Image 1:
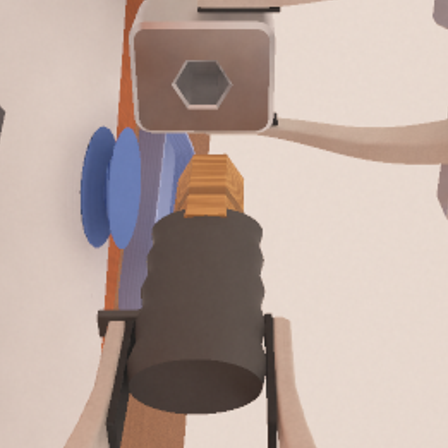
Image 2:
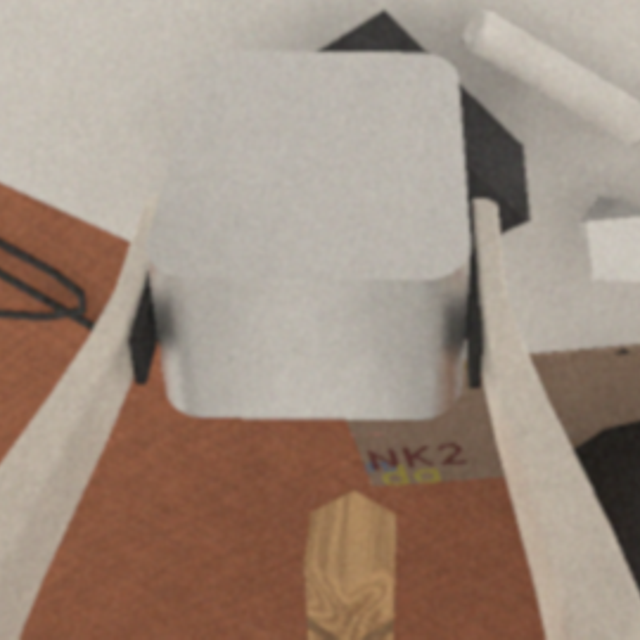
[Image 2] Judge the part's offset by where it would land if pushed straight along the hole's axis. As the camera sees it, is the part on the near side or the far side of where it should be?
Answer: the near side
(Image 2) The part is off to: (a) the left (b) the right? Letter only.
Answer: b
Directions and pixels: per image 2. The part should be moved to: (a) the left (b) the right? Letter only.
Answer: a
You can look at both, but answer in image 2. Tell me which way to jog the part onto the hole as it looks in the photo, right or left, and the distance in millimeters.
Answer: Left, 2 millimeters
